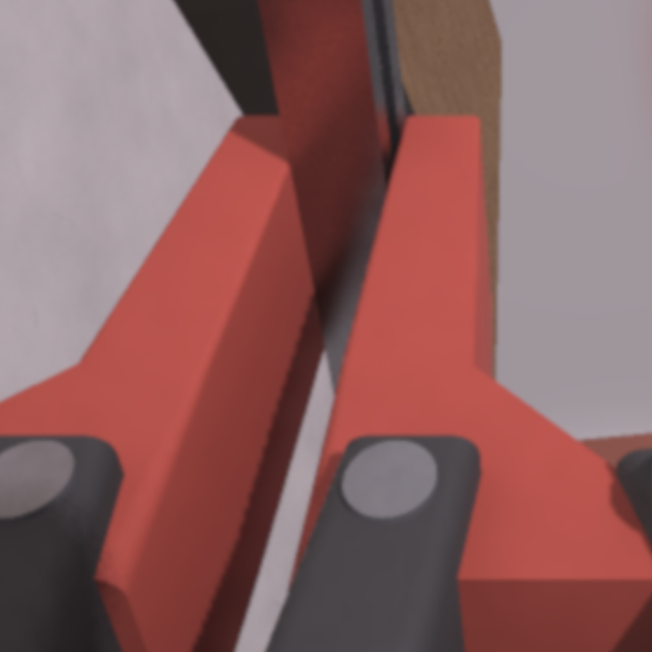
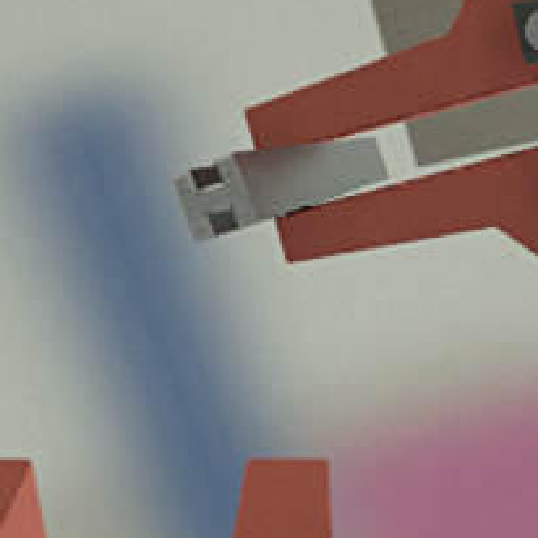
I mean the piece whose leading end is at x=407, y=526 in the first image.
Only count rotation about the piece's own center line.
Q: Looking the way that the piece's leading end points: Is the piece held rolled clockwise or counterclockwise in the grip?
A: Clockwise

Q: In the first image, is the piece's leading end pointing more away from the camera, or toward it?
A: Away

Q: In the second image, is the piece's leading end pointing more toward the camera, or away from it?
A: Toward

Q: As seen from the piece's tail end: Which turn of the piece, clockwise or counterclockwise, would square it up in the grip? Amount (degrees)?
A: 5° counterclockwise

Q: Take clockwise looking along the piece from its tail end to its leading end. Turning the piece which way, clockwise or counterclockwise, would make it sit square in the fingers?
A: Counterclockwise
